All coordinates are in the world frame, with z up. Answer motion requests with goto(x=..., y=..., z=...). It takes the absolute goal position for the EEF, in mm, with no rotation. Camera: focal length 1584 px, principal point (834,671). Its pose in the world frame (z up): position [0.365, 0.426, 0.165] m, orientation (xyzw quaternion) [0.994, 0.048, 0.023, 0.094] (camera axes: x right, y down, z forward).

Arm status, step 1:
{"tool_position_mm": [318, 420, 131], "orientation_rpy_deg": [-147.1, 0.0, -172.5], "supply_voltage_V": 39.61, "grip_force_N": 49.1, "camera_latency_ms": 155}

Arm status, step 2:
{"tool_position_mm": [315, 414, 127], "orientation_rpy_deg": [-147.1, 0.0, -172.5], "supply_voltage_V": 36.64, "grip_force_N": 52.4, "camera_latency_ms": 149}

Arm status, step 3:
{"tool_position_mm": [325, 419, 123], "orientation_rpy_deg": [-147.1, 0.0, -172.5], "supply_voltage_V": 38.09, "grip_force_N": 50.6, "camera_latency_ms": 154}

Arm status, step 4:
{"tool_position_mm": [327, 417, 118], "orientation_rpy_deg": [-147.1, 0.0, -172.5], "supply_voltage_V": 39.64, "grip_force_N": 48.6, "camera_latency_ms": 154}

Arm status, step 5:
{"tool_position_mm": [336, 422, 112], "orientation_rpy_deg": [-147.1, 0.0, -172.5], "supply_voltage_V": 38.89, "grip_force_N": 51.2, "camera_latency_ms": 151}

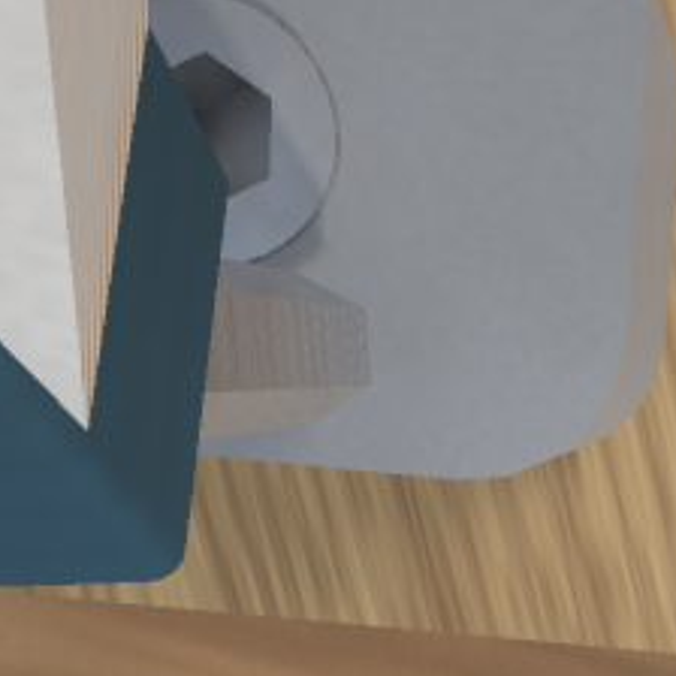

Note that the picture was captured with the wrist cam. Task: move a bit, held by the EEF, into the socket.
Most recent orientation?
[-147.1, 0.0, -172.5]
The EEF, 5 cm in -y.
goto(x=336, y=372, z=112)
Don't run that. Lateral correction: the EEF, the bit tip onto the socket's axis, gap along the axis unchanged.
goto(x=327, y=435, z=112)
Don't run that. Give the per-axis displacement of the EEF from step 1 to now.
[18, 2, -19]
